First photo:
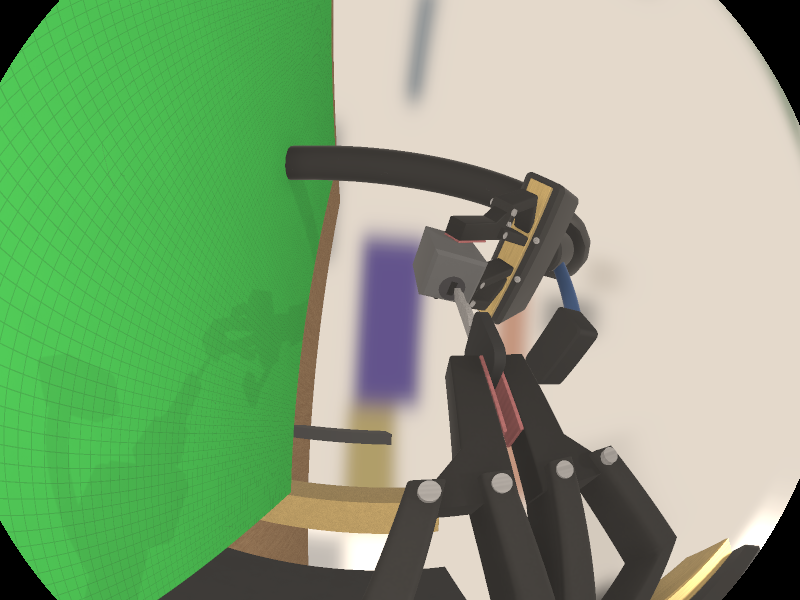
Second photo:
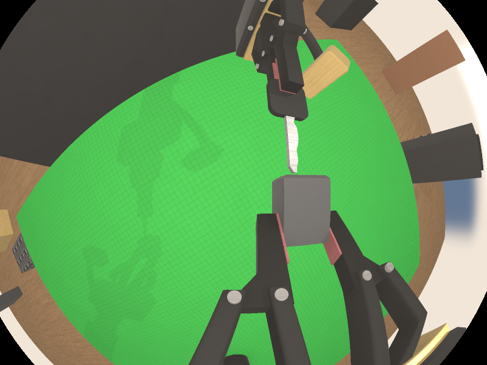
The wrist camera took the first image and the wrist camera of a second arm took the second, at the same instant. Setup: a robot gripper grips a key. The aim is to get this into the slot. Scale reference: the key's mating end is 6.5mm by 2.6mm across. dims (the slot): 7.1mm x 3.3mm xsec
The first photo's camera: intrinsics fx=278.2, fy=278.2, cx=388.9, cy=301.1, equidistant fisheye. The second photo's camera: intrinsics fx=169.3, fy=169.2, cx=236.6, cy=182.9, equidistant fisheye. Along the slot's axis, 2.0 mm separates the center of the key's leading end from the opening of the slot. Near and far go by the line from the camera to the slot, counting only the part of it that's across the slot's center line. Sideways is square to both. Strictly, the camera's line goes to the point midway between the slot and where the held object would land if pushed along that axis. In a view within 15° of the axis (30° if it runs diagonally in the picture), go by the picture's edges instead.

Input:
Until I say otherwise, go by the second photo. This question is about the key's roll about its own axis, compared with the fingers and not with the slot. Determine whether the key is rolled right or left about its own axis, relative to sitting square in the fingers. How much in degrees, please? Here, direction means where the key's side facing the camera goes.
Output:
0°

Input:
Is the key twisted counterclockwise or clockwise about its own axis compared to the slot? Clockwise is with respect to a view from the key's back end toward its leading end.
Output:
Counterclockwise

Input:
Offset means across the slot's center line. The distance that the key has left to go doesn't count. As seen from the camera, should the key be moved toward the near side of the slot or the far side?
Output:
far
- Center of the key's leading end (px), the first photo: (457,289)
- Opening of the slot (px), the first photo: (452,288)
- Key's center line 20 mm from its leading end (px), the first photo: (467,316)
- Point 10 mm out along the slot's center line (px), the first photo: (456,300)
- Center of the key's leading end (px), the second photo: (294,172)
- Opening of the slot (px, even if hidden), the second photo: (291,177)
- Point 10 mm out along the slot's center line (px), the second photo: (290,157)
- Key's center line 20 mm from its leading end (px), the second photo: (291,135)
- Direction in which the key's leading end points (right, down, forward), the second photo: [0.00, 1.00, -0.08]
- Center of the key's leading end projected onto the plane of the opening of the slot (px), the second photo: (294,176)
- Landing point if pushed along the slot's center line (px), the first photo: (456,287)

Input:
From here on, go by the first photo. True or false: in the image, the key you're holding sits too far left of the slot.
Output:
False

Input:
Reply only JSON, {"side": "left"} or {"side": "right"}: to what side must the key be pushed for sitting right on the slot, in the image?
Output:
{"side": "left"}
